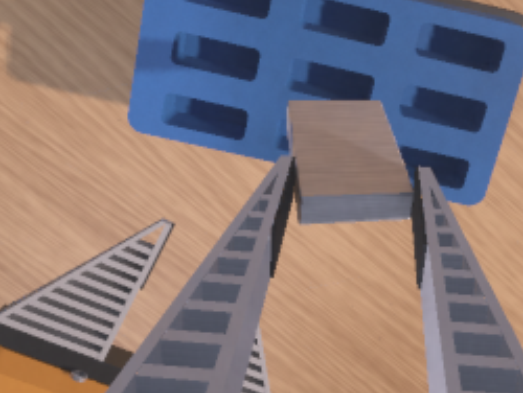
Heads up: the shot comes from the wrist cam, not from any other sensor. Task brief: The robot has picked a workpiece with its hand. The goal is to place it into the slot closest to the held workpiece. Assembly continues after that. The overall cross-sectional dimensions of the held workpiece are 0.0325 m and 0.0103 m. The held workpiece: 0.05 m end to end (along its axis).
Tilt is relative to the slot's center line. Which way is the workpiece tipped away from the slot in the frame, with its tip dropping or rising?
rising
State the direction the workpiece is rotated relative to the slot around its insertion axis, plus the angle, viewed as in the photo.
counterclockwise, 9°
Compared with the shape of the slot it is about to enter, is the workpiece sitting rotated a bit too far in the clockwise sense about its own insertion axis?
No
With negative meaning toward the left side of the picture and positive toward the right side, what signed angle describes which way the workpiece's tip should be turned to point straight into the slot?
+10°
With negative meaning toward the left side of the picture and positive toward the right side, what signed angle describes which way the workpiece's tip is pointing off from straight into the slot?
-10°
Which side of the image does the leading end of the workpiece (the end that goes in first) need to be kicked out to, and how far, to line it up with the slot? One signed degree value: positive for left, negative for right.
-10°
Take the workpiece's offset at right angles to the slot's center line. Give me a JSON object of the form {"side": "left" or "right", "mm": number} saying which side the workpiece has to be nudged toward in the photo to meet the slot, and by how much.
{"side": "left", "mm": 4}
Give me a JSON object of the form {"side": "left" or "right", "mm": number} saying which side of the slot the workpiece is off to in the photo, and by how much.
{"side": "right", "mm": 4}
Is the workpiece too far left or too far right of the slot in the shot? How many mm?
Right, 4 mm
